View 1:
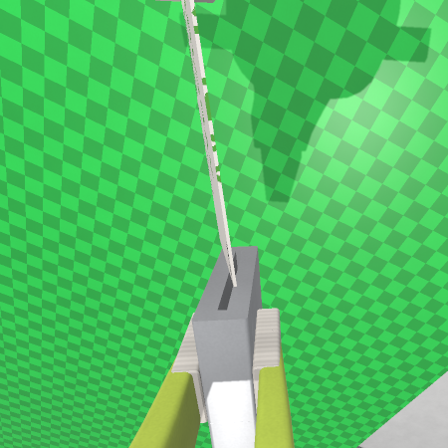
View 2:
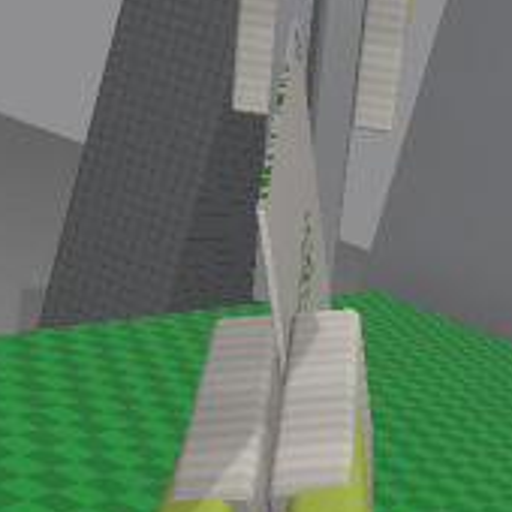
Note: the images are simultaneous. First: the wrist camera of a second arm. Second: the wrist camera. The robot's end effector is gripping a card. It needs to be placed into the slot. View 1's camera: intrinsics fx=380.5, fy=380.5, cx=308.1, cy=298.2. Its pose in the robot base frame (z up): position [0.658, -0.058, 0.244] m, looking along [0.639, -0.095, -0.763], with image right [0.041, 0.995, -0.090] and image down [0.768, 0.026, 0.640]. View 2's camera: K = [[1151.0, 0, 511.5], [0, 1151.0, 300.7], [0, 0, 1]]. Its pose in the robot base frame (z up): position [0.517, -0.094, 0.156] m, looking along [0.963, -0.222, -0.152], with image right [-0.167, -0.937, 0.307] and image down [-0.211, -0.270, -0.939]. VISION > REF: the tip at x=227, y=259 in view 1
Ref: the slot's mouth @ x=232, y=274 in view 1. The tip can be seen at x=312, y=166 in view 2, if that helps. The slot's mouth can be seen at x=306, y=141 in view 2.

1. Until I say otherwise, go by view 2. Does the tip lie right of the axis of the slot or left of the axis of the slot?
right

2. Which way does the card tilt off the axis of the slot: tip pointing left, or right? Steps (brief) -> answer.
Tip at x=312, y=166
50 mm back along its center line: x=302, y=287
If it were straight, that would be at x=286, y=285
The difference has a component of 15.4 px right
At about 7.04 px/mm, that's 15.4 / 7.04 = 2.2 mm
Its rear end leans asin(2.2 / 50) = 3° that way, so its tip points left
Answer: left

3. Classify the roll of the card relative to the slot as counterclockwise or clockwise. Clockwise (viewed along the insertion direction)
counterclockwise

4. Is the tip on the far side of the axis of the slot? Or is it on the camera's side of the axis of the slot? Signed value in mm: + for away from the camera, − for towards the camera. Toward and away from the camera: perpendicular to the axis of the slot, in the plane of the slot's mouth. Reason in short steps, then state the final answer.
View 2: tip at x=312, y=166, slot at x=306, y=141
View 1: tip at x=227, y=259, slot at x=232, y=274
Let g be the gap along the axis, d the offset away from view 2's camera, and s the offset to the right in view 2
s ≈ 1.9 mm
In view 2 it looks 4.0 mm out along the axis: 0.33 g + 0.94 d - 0.01 s = 4.0
In view 1 it looks 5.5 mm out along the axis: 0.94 g + 0.34 d + 0.09 s = 5.5
Solving: g = 4.7 mm, d = 2.6 mm
Answer: 2.6
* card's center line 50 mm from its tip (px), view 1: x=201, y=98
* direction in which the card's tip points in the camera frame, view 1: [0.06, 0.91, 0.42]
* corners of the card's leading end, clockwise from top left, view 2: x=293, y=26, x=298, y=26, x=329, y=290, x=324, y=290
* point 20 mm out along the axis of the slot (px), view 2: x=297, y=180
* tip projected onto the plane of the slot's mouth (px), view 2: x=314, y=157
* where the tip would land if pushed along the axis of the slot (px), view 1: x=228, y=272

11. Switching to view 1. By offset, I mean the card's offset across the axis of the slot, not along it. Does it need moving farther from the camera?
No.
